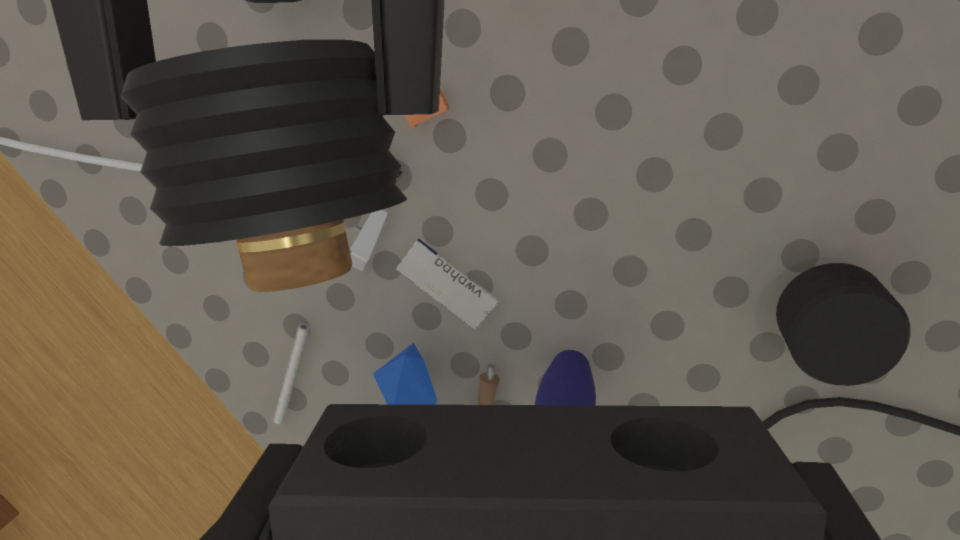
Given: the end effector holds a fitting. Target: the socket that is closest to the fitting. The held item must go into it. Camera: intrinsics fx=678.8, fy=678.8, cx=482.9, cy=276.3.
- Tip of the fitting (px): x=301, y=278
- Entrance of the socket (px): x=375, y=440
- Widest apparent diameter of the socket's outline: 104 px
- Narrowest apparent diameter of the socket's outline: 51 px
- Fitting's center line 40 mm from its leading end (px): x=256, y=74
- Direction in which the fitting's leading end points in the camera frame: [0.15, 0.96, 0.21]
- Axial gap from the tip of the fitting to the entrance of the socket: 36 mm
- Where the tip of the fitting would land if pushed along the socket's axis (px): x=317, y=436
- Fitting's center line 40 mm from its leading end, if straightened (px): x=281, y=70

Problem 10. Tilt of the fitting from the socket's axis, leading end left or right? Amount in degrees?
Right, 7 degrees

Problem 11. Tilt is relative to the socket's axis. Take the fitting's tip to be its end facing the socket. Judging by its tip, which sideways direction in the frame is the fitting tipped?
Right

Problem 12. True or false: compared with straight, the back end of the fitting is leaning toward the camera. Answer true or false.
false

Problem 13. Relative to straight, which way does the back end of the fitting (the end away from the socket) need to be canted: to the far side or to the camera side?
Camera side

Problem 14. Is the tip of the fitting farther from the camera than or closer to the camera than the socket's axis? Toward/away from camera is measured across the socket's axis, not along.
Farther
